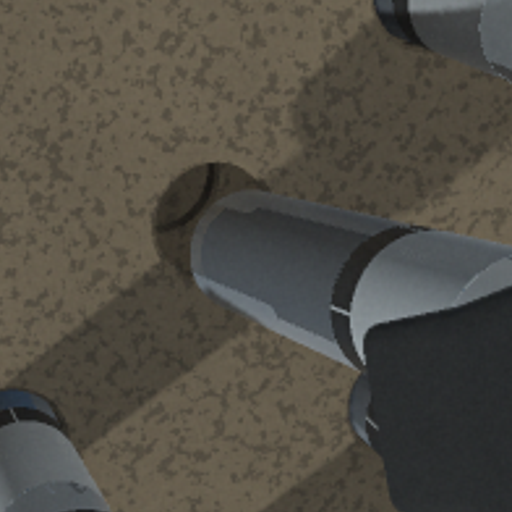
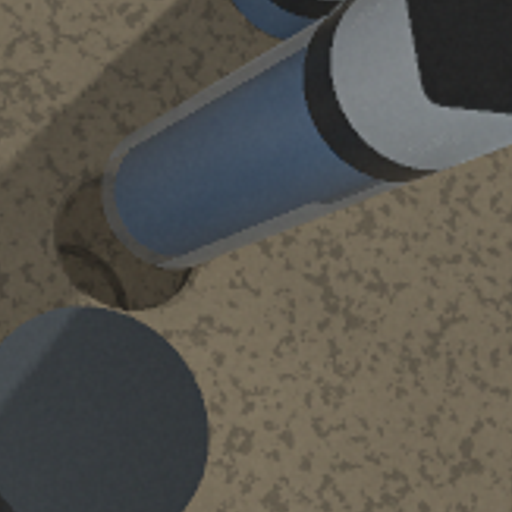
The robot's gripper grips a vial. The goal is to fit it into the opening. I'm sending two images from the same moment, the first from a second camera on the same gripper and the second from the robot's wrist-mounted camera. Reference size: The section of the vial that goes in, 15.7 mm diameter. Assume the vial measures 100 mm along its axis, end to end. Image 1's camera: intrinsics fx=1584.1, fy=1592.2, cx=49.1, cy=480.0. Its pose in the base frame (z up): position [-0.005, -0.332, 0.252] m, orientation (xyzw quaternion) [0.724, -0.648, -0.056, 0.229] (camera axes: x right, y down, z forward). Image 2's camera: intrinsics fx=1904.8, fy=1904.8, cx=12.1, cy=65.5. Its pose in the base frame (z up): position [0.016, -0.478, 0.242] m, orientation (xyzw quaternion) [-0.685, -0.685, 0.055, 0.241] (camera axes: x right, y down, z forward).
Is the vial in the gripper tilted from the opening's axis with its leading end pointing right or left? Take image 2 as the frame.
left
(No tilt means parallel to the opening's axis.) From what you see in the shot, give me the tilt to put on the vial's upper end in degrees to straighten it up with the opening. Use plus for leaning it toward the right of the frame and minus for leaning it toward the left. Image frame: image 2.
-3°
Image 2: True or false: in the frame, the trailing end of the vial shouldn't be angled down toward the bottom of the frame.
True
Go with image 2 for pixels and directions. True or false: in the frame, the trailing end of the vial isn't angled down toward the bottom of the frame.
False
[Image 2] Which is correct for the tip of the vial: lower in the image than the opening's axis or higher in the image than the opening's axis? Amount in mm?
0 mm
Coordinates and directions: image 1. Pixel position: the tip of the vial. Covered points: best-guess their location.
(245, 250)
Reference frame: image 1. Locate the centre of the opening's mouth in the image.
(213, 222)
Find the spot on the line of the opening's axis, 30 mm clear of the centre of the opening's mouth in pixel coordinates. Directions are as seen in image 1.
(290, 288)
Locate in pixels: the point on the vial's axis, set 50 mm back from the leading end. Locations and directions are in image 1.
(406, 305)
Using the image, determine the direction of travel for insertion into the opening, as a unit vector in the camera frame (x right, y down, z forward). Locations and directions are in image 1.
[-0.22, -0.41, 0.89]
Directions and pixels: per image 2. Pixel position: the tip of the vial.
(167, 197)
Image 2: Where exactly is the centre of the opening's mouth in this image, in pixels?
(128, 239)
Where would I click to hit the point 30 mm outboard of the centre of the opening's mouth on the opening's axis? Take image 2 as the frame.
(222, 140)
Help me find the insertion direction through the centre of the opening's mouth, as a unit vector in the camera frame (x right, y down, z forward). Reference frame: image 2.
[-0.26, 0.41, 0.88]
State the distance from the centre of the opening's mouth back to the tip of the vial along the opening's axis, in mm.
14 mm
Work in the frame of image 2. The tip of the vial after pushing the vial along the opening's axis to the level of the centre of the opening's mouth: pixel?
(128, 238)
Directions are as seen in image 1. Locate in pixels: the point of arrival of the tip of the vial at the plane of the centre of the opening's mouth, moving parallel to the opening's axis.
(213, 223)
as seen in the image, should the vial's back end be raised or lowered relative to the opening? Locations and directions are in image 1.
it should be lowered.
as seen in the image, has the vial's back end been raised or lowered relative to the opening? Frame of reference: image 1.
it's been raised.
